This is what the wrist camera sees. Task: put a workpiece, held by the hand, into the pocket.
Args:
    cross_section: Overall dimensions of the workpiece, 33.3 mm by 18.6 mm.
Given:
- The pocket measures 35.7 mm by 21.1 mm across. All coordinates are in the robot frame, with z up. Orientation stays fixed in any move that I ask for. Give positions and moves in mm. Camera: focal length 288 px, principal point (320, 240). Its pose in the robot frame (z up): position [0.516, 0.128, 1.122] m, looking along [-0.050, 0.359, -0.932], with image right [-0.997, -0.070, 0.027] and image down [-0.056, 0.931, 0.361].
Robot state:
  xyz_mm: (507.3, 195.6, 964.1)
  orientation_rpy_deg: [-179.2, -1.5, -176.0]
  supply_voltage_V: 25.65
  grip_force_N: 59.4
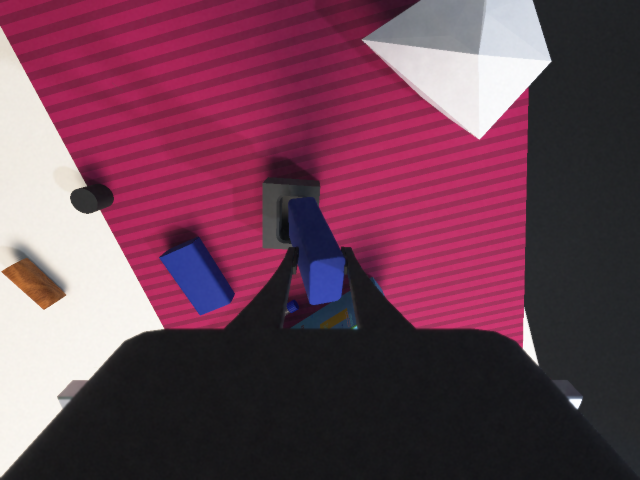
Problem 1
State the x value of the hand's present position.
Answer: 507.3

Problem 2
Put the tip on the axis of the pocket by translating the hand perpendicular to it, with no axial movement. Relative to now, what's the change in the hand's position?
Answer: (7.2, 7.4, 0.0)
